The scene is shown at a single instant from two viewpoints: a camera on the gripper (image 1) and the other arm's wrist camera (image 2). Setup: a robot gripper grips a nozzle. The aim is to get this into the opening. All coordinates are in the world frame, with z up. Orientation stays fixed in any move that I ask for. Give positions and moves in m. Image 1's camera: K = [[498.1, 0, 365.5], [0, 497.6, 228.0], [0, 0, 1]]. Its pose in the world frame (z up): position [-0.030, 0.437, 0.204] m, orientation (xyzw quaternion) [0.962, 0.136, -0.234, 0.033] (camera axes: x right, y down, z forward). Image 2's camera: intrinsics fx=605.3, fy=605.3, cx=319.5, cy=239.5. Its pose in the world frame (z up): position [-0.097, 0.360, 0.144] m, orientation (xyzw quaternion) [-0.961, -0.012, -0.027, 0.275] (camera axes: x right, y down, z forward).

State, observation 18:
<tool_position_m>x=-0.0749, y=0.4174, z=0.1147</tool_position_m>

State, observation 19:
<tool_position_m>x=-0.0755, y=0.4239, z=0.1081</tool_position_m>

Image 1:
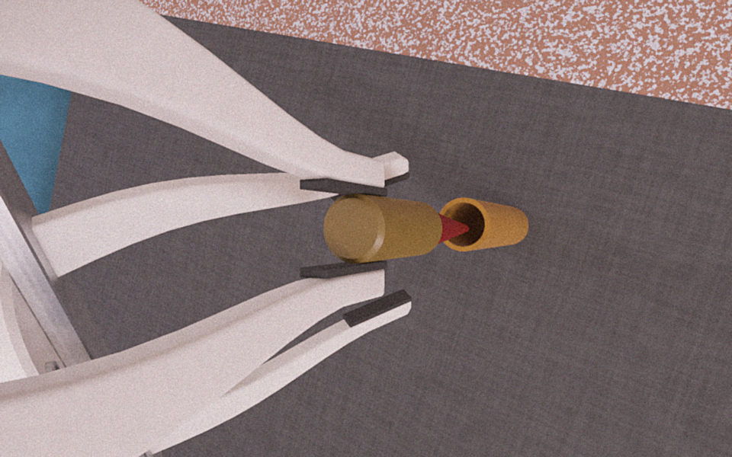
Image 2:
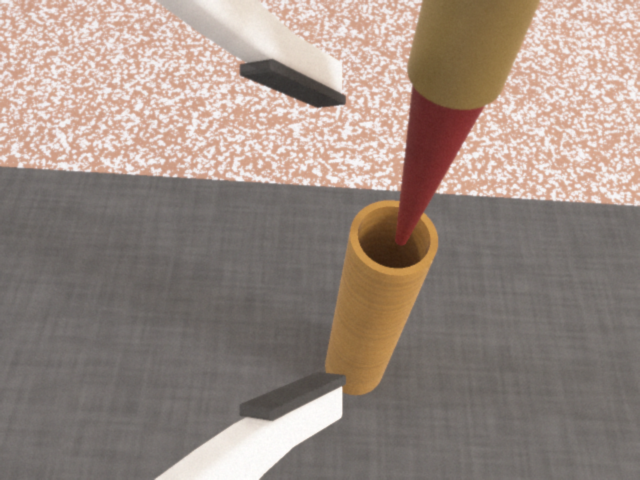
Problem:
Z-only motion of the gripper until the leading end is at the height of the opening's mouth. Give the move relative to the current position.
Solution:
x=0.0000, y=0.0000, z=-0.0001

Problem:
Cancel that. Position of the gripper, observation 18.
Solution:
x=-0.0749, y=0.4174, z=0.1147

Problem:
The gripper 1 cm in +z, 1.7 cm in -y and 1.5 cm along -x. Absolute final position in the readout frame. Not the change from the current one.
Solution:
x=-0.0905, y=0.4069, z=0.1181
